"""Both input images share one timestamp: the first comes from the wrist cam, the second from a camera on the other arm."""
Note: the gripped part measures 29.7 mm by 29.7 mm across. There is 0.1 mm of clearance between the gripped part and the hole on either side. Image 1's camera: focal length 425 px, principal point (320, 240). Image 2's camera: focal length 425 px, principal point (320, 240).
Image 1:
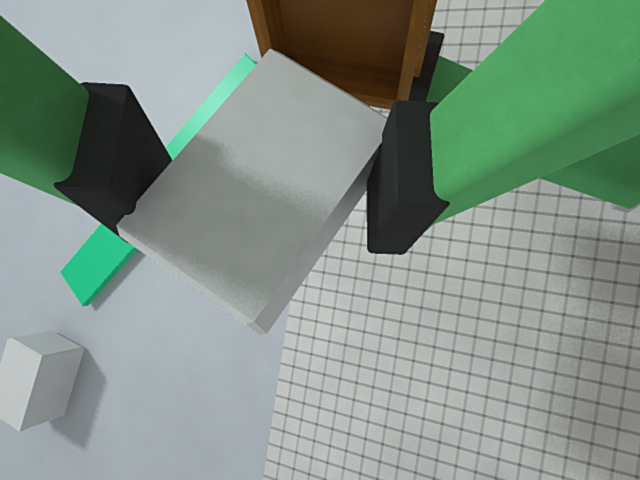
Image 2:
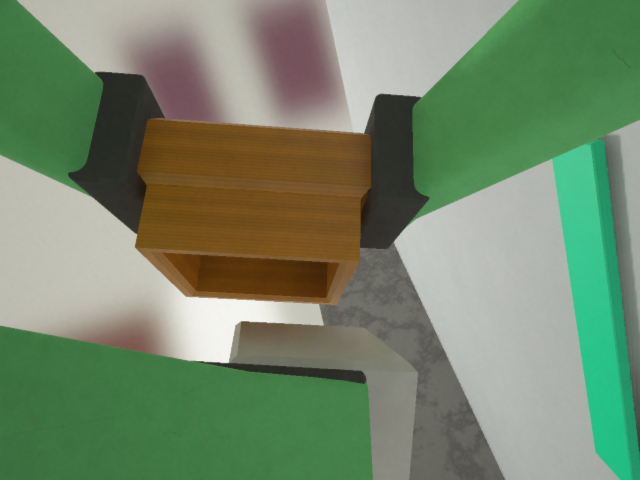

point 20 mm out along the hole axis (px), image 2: (246, 389)
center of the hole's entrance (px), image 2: (256, 282)

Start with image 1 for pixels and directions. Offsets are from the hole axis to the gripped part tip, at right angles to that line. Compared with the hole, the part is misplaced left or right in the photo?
Right

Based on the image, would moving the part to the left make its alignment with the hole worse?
No
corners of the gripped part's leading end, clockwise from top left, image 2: (241, 320), (364, 327), (408, 362), (237, 354)
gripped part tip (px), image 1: (329, 121)

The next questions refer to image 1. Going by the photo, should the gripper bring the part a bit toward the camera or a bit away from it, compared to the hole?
A bit toward the camera, 11.1 mm.

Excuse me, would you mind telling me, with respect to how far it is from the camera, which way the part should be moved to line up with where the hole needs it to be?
Nearer the camera
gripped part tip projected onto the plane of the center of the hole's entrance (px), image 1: (339, 85)

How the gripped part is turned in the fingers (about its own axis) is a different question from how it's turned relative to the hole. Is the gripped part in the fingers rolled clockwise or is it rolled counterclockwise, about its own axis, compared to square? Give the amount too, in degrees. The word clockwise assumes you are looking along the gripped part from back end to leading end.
0°
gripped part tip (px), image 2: (313, 338)

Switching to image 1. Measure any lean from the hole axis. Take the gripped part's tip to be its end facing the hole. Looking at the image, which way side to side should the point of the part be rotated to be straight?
Left
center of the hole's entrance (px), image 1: (333, 48)
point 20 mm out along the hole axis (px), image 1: (310, 127)
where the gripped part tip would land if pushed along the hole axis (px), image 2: (315, 284)

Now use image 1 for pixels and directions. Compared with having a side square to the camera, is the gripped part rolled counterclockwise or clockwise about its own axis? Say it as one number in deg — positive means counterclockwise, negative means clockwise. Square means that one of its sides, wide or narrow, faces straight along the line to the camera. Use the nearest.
16

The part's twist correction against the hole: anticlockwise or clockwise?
The twist correction is anticlockwise.

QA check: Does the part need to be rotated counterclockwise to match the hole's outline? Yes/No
Yes
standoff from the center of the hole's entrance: 10.5 mm

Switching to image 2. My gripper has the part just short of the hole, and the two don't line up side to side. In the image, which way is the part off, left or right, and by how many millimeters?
Right, 11.5 mm

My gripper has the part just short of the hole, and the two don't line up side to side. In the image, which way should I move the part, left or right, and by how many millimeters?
Left, 11.5 mm
